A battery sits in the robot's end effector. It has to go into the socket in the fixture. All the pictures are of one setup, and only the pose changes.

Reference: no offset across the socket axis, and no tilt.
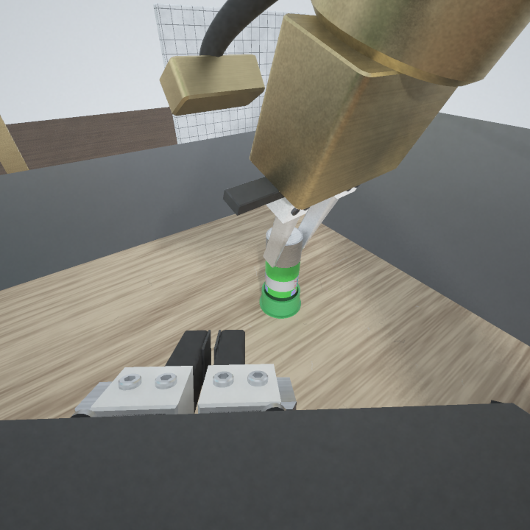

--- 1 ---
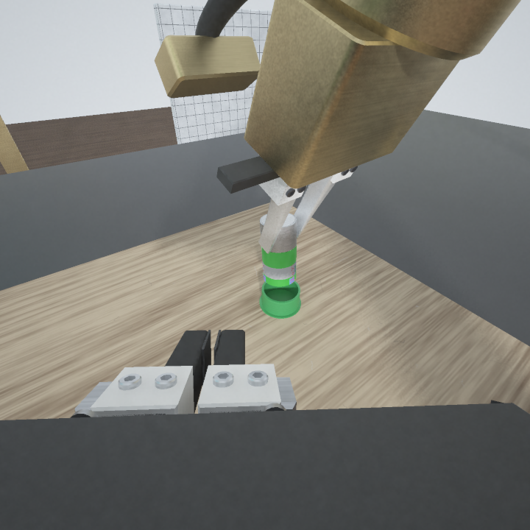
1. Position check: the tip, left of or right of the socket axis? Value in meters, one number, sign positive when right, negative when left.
-0.002
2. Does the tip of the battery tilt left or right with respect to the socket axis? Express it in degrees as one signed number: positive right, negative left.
4
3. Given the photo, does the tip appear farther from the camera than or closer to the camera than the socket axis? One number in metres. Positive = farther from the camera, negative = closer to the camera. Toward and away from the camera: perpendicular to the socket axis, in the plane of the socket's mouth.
0.003
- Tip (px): (279, 276)
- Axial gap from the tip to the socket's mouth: 0.010 m

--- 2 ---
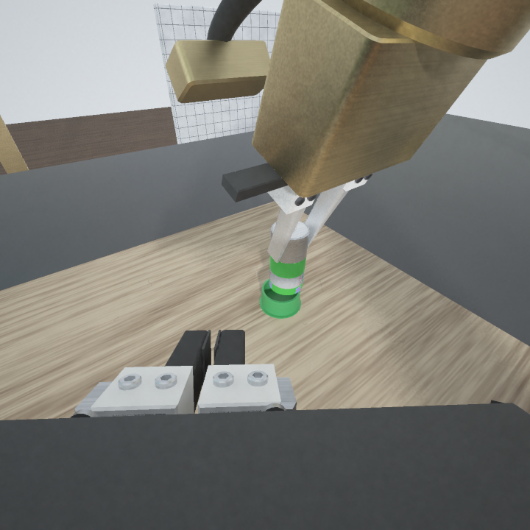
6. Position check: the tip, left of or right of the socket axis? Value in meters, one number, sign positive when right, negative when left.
0.003
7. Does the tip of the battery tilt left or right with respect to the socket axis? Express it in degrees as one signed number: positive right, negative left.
0
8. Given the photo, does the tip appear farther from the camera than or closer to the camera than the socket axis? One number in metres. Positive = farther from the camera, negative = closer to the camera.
-0.004
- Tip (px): (285, 283)
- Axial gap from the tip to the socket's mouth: 0.010 m
